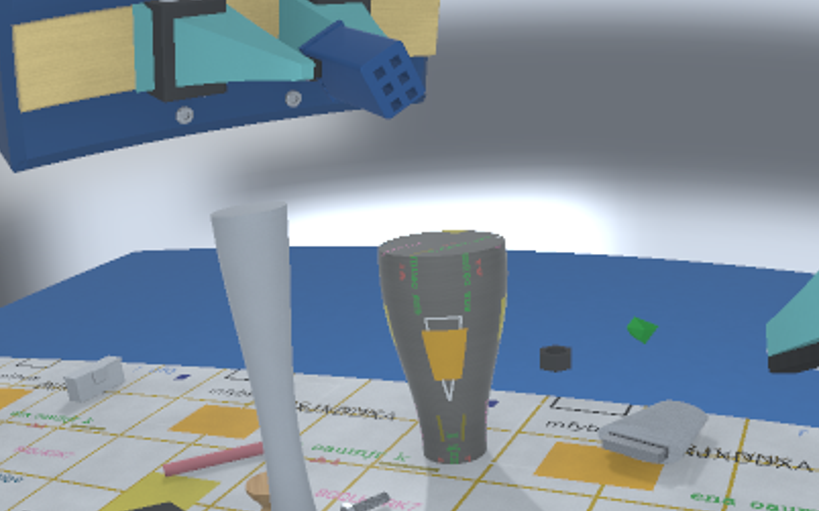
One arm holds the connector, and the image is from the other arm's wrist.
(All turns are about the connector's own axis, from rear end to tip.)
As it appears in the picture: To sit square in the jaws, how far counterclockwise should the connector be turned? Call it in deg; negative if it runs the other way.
-31.1
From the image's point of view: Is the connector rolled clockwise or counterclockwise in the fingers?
counterclockwise
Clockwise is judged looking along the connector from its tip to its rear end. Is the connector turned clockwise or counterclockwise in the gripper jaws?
counterclockwise
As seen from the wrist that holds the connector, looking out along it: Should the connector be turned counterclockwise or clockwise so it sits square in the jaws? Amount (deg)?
31.1 degrees counterclockwise
